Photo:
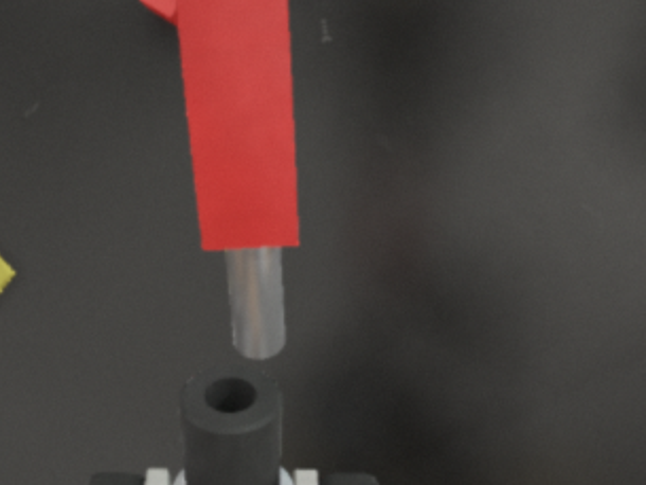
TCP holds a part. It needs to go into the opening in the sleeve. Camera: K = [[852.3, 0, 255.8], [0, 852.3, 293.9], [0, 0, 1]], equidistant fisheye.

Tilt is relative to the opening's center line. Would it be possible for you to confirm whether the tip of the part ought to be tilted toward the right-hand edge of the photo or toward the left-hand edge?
It ought to be tilted toward the left-hand edge.
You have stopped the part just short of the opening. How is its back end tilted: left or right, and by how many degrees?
Left, 4°
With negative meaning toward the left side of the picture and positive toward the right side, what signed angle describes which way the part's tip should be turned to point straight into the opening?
-4°
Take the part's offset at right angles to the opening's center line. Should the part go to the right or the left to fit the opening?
It should go to the left.
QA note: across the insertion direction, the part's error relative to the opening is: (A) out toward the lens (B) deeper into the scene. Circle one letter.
A
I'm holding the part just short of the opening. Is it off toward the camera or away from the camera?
It's off toward the camera.
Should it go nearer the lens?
No
